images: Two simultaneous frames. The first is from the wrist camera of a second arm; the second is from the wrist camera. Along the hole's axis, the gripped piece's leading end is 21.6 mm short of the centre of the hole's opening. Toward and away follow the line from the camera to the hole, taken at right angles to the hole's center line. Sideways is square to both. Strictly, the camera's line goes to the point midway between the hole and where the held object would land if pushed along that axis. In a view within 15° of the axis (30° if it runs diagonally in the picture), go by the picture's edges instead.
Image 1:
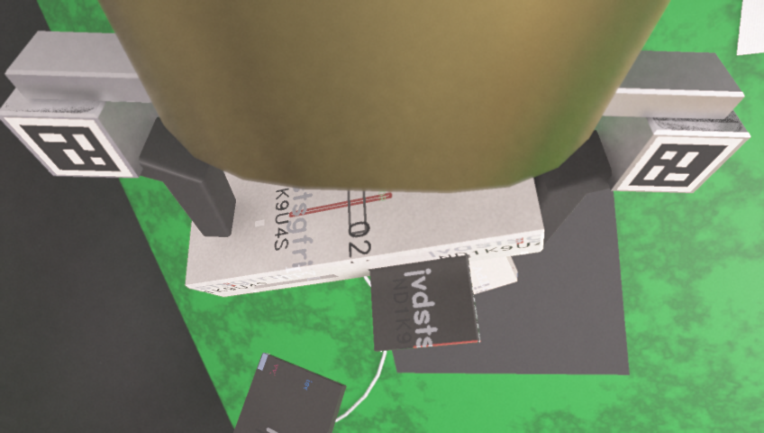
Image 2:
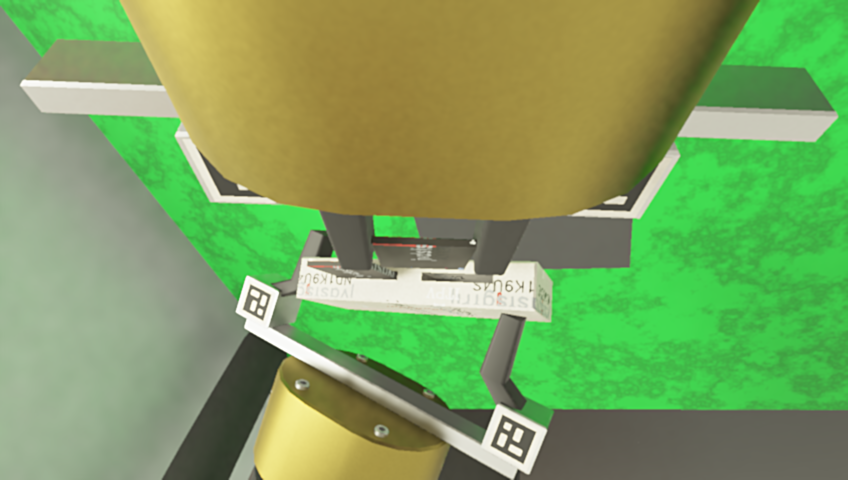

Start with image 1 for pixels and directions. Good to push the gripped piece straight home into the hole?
Not yet. Swing the gripped piece's rear end 19° right and 11° towards the camera, pivoting on its leading end. Roll it 3° clockwise, as seen from its rear end. Shift the gripped piece 2.7 mm left and 1.8 mm away from the camera. Then slide it straight in.
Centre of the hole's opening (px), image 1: (292, 281)
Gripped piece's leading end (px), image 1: (302, 368)
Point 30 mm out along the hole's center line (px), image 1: (291, 406)
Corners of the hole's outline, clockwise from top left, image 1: (247, 286), (333, 274), (339, 276), (254, 288)
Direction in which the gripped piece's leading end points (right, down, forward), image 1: [0.30, -0.92, 0.24]
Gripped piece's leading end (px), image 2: (423, 265)
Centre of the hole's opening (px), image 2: (456, 277)
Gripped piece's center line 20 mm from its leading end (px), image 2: (423, 252)
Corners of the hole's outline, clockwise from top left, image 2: (421, 271), (493, 274), (493, 283), (420, 281)
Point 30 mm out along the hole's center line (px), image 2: (422, 258)
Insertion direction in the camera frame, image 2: [0.37, 0.24, 0.90]
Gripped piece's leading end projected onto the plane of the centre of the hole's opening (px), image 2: (446, 278)
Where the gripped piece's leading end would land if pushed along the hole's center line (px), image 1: (303, 280)
